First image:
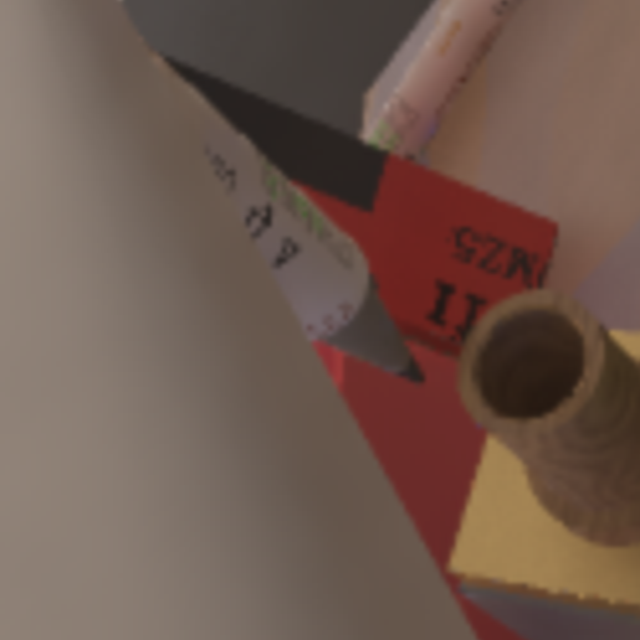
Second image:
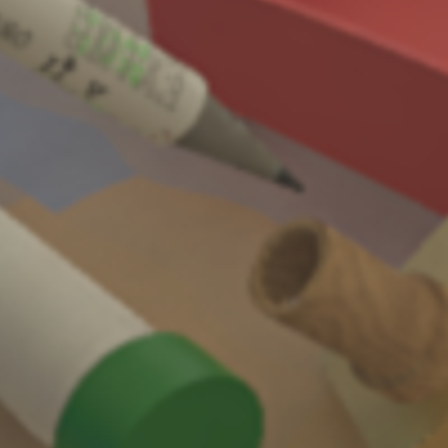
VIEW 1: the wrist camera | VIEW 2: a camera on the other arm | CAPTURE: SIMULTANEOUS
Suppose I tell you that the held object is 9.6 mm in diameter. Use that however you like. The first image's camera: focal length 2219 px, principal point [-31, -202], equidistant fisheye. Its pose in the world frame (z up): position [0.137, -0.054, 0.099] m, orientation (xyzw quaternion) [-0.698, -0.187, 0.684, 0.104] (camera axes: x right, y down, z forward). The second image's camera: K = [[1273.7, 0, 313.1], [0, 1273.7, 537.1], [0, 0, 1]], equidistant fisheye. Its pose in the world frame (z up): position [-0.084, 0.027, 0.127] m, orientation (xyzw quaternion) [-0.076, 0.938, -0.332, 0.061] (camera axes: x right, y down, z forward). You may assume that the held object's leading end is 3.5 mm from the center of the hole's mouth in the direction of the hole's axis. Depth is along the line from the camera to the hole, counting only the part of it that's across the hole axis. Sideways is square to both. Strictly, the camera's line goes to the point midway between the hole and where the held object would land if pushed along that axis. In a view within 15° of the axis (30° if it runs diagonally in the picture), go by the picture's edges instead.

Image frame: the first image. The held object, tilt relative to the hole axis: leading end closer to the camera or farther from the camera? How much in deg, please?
0°
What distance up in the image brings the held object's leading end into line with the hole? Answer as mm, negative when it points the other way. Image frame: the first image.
7.9
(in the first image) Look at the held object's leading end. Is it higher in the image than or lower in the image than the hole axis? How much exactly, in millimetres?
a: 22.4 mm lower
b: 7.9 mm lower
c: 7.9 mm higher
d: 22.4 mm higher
b
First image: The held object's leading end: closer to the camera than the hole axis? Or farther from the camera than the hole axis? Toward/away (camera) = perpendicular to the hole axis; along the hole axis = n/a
farther
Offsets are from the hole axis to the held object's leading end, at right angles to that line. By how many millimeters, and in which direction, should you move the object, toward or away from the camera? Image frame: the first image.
5.3 mm toward the camera
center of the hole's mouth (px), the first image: [529, 362]
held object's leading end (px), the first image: [420, 379]
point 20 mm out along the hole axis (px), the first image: [446, 278]
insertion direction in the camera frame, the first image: [0.55, 0.55, 0.63]
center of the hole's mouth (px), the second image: [288, 265]
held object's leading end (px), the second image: [302, 189]
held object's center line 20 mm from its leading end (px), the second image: [190, 118]
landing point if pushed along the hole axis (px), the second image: [319, 201]
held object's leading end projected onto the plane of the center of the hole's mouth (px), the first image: [435, 392]
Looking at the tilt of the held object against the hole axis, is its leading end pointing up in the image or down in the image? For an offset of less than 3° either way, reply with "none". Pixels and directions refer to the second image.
none
